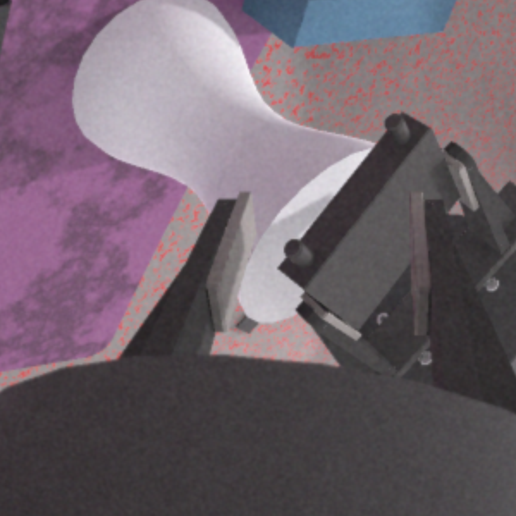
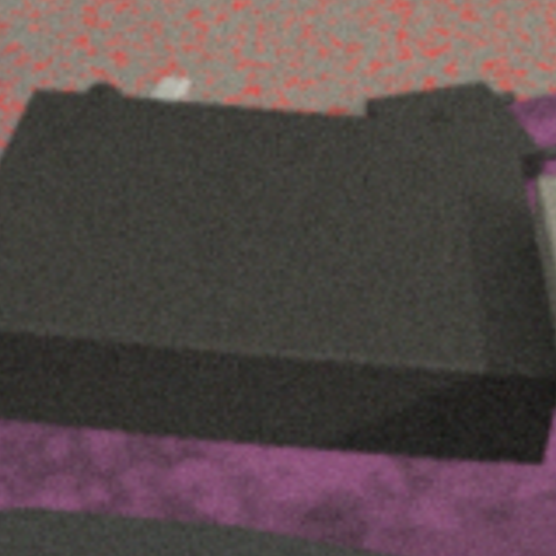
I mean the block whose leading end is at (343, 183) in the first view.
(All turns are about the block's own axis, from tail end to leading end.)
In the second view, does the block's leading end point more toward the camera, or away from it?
Away

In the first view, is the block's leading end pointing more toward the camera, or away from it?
Toward

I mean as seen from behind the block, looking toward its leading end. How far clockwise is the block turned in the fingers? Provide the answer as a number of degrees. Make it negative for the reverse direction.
5.5

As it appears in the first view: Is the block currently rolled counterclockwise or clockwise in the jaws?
Counterclockwise
